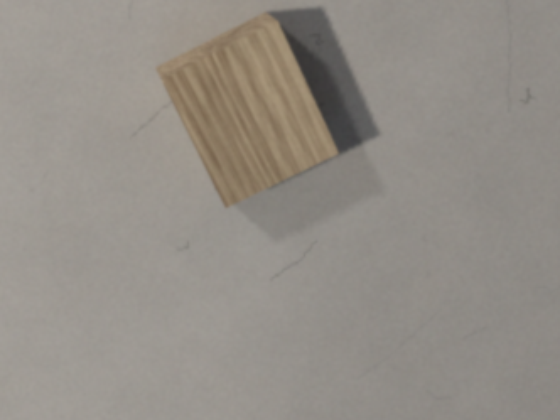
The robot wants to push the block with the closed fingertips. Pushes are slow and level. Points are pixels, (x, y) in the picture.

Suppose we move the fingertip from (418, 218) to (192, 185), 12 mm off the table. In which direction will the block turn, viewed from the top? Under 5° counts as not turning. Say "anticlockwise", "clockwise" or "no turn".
clockwise
